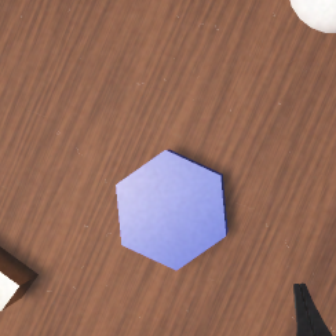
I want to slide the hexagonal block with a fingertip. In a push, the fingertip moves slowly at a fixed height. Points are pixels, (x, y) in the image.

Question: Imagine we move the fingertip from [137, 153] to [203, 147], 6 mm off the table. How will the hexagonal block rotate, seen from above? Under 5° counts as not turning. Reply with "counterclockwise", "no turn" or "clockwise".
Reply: clockwise
